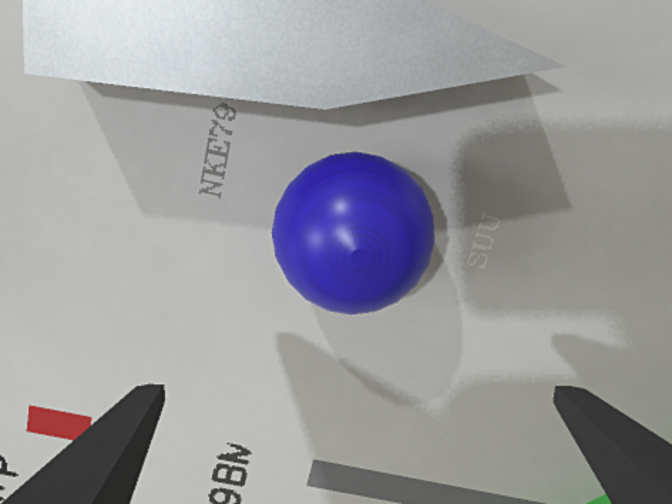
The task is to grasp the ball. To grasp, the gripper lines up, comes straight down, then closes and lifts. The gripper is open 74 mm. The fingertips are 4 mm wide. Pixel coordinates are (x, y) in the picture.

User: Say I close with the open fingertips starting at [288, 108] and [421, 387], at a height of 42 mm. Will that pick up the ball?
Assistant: No
